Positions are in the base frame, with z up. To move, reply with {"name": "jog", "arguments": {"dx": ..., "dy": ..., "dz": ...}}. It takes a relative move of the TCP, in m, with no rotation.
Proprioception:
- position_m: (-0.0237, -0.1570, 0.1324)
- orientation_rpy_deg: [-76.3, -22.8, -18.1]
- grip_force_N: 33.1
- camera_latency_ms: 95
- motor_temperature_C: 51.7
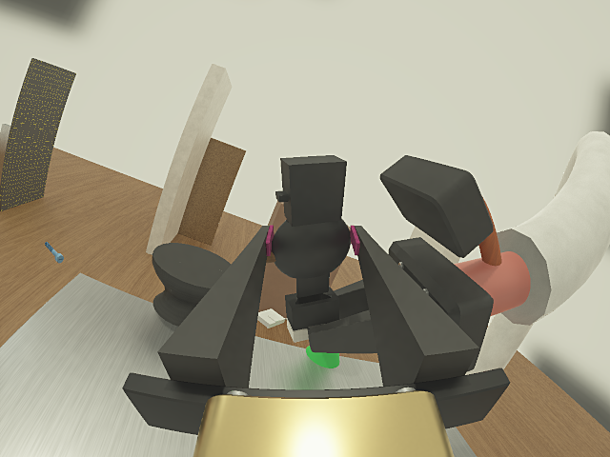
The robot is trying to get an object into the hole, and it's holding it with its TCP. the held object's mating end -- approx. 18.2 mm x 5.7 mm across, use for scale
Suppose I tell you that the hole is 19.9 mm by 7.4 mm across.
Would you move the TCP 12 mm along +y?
{"name": "jog", "arguments": {"dx": 0.0000, "dy": 0.0120, "dz": 0.0000}}
